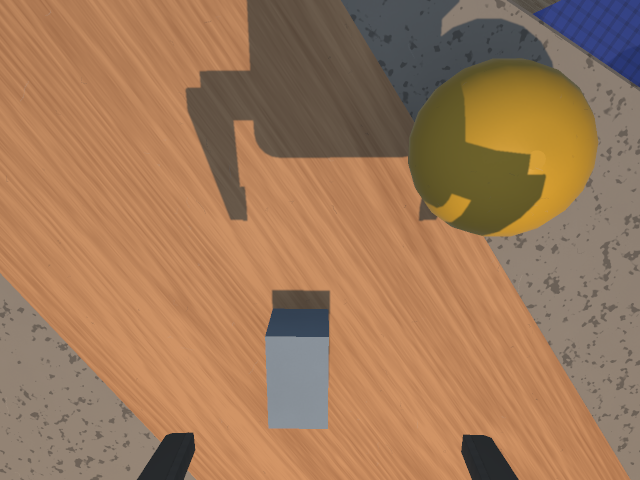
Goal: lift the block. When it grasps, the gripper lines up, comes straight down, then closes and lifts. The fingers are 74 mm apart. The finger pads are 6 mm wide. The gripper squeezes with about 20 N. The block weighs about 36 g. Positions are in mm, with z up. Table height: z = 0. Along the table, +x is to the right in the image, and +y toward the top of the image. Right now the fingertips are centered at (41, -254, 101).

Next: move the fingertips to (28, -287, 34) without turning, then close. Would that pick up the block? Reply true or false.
false
